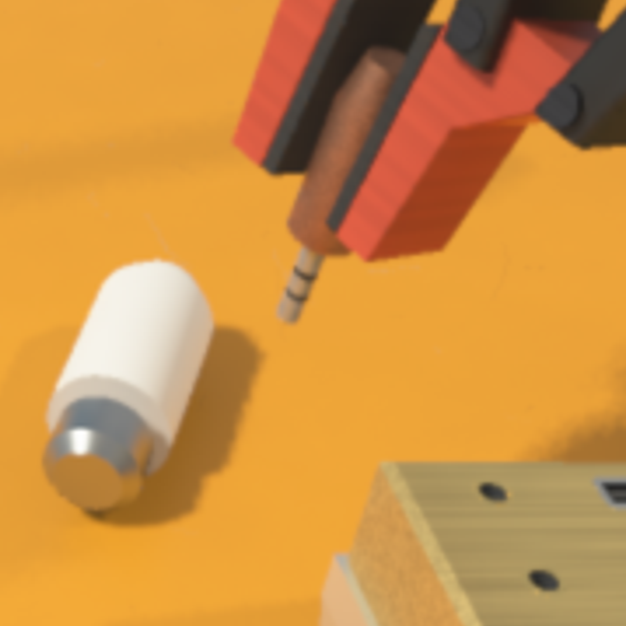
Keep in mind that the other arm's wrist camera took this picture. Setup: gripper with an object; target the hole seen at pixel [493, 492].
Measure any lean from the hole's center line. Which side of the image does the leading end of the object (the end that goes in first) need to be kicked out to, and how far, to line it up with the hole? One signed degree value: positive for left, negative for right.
-7°

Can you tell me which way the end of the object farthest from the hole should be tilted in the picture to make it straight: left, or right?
Left

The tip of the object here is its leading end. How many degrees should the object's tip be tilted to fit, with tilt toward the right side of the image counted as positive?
7°

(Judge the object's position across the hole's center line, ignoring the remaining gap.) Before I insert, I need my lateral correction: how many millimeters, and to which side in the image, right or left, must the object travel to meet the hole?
34 mm, right

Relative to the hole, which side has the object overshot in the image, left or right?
Left

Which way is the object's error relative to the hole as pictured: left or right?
Left

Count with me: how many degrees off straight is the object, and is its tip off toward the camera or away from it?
3 degrees, away from the camera.

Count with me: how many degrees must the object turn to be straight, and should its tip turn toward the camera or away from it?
3 degrees, toward the camera.

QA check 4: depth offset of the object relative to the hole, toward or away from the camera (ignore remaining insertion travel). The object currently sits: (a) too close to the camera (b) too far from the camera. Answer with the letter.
b

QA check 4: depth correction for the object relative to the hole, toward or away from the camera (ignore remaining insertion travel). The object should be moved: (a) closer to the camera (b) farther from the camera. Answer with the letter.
a

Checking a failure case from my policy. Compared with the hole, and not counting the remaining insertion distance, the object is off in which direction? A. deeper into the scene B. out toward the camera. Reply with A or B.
A
